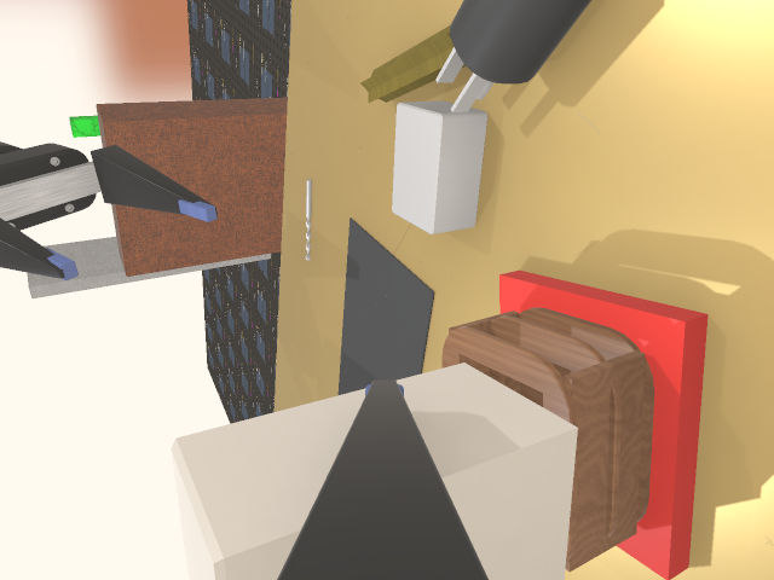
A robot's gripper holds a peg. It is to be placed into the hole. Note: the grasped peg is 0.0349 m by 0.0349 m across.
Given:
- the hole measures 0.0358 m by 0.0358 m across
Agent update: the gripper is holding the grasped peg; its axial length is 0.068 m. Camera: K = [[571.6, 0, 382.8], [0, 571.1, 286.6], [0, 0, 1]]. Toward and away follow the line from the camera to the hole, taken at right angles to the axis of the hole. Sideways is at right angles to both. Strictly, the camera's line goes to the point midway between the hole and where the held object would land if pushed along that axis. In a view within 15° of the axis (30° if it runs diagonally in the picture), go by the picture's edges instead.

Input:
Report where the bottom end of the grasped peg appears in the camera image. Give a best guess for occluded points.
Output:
[514, 461]
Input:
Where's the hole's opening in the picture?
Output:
[498, 427]
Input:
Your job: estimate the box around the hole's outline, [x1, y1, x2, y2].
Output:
[459, 353, 542, 512]
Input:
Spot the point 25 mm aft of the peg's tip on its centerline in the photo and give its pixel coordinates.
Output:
[419, 497]
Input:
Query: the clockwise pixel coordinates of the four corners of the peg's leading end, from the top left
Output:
[471, 367], [577, 428], [564, 569], [467, 485]
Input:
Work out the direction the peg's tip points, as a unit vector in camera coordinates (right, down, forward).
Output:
[0.87, -0.15, 0.46]
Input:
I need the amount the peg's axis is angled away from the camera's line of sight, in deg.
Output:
55
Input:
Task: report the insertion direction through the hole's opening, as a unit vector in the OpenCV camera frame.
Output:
[0.87, -0.19, 0.46]
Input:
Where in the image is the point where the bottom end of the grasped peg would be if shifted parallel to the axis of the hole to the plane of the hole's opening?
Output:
[585, 430]
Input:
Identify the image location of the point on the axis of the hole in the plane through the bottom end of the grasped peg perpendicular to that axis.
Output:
[435, 452]
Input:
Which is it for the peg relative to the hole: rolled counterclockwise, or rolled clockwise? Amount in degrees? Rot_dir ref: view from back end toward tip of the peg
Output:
3° clockwise
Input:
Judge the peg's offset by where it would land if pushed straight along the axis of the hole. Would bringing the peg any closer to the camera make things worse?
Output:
Yes
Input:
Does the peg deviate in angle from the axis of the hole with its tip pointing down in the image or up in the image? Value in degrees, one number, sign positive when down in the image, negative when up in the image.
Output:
2
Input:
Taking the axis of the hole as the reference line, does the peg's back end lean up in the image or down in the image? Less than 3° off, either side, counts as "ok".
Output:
ok
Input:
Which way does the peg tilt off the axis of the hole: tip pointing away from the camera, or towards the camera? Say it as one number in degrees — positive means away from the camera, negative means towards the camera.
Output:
1
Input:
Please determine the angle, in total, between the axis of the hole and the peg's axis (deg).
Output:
2
